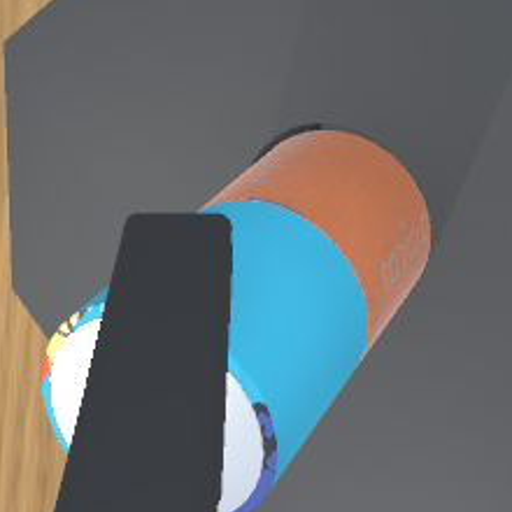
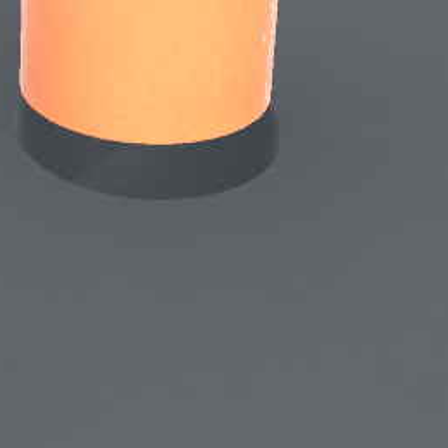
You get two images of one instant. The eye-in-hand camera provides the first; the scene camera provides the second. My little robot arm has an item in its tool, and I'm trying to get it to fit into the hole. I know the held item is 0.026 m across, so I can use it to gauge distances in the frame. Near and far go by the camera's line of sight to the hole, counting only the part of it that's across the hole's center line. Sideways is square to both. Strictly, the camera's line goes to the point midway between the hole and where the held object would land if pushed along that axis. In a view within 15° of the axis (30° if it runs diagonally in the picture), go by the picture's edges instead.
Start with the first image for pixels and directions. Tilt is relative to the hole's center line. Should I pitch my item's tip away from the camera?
No.

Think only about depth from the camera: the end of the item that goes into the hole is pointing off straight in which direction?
Away from the camera

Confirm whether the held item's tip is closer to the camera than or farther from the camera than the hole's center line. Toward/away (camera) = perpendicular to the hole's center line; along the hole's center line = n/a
closer
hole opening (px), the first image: [334, 223]
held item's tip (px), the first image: [336, 225]
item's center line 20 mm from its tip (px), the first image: [276, 290]
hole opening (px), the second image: [149, 127]
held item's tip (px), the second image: [145, 91]
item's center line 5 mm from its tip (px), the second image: [147, 47]
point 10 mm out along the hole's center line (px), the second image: [154, 42]
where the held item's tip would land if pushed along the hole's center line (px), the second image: [144, 116]
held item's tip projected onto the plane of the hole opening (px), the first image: [346, 215]
